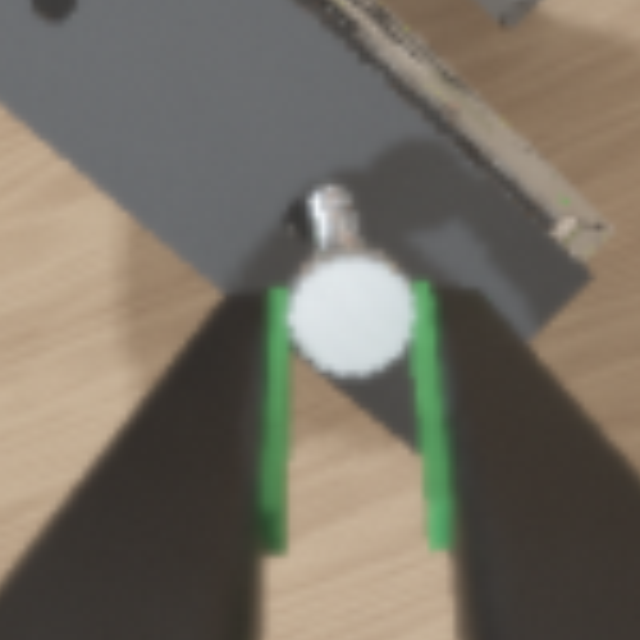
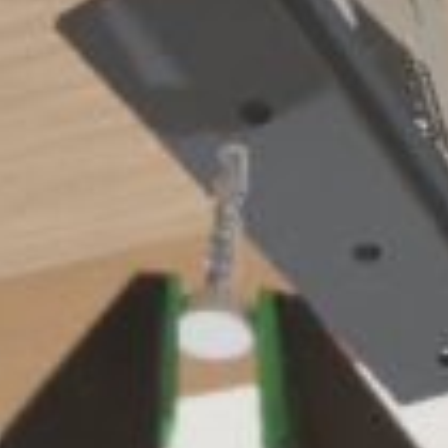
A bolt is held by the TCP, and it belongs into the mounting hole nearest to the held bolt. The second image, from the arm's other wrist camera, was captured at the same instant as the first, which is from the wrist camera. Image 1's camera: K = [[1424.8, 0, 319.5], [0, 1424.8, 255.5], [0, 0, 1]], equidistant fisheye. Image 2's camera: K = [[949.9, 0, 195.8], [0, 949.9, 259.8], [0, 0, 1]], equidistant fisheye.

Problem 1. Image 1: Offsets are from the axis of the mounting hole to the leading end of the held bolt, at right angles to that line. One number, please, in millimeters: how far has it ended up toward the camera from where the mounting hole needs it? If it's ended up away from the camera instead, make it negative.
+2.8 mm
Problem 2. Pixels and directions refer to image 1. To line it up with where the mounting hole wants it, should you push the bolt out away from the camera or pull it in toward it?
Push out
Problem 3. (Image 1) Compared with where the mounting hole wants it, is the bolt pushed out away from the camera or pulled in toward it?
Pulled in
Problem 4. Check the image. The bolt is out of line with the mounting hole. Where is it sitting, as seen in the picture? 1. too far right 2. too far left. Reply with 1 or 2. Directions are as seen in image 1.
1
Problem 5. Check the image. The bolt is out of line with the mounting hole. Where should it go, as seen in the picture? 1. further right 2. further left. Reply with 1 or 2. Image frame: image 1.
2
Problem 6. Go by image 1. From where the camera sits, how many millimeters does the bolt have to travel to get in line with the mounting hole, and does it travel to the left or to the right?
2.3 mm, to the left
